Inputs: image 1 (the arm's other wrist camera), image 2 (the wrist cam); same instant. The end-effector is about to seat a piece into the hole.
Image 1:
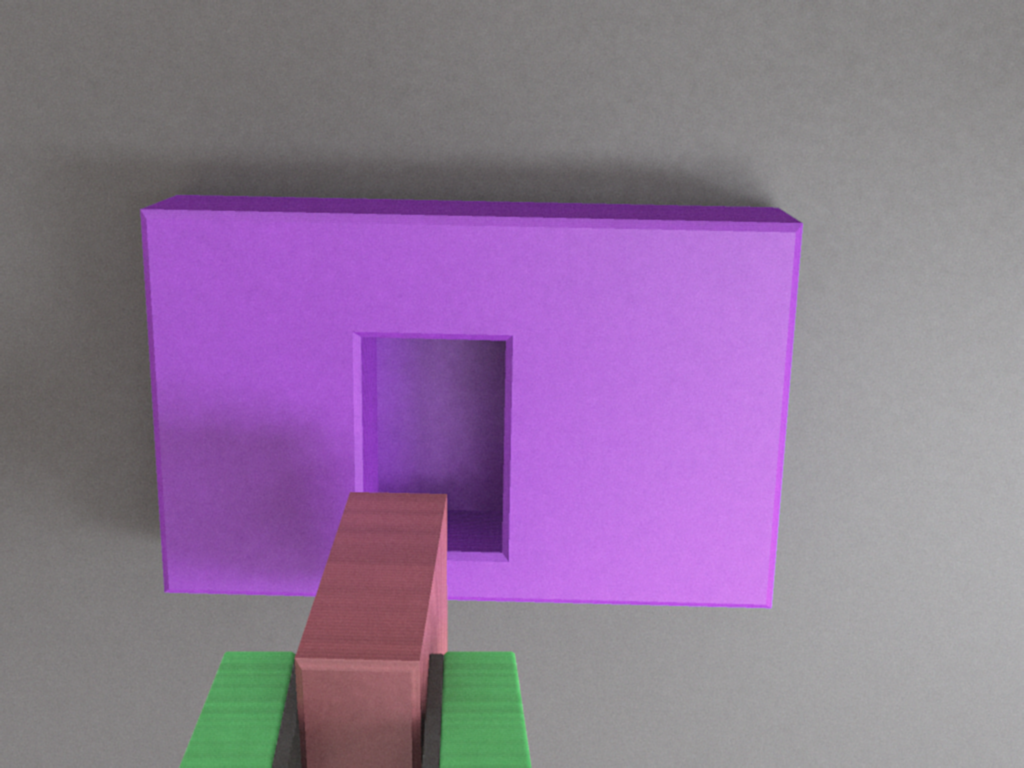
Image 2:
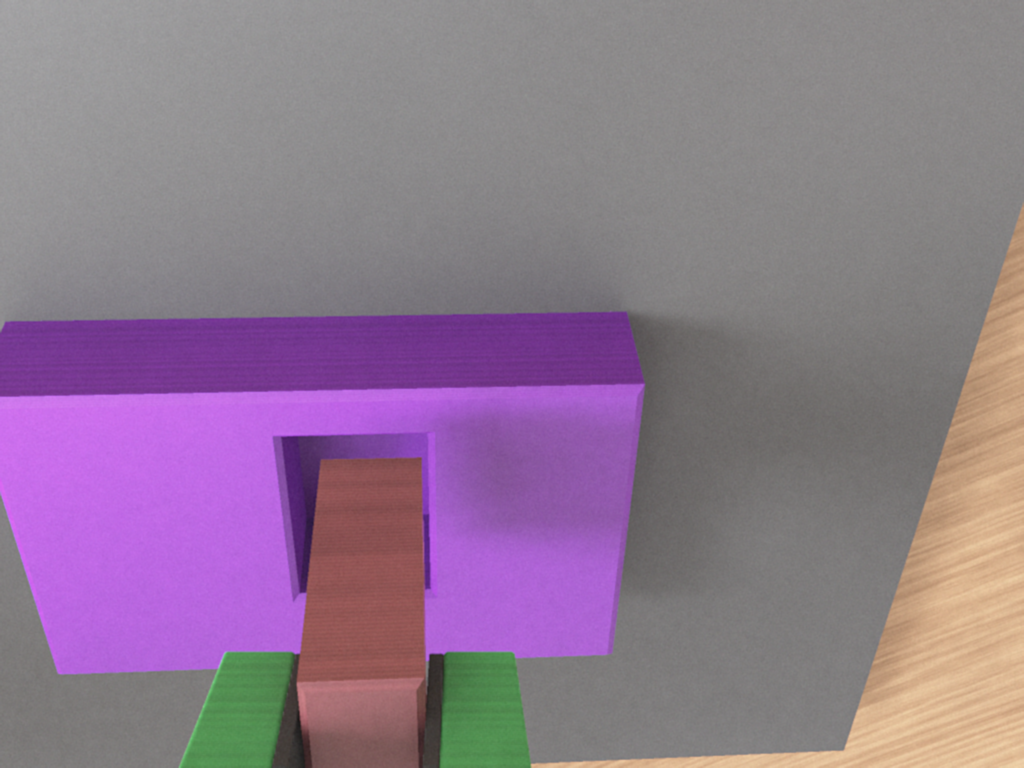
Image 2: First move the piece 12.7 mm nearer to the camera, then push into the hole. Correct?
Not yet. That move goes the wrong way. Swing the piece's rear end 5.9° further from the camera, pivoting on its leading end. Shift the piece 12.7 mm further from the camera. Then push it straight in.
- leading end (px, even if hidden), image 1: [400, 571]
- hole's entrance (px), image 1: [432, 449]
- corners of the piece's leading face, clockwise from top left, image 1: [357, 494], [441, 496], [441, 644], [362, 642]
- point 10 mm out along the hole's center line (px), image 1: [426, 473]
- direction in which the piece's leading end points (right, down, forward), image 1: [0.02, -0.36, 0.93]
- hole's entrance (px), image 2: [360, 522]
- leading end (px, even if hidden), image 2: [375, 529]
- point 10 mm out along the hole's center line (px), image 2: [357, 572]
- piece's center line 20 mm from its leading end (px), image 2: [371, 637]
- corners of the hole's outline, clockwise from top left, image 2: [280, 441], [427, 437], [430, 594], [299, 598]
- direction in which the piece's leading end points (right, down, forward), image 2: [-0.07, -0.53, 0.84]
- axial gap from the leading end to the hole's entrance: 14.3 mm
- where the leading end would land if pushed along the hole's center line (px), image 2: [377, 457]
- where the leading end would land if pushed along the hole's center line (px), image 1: [411, 531]
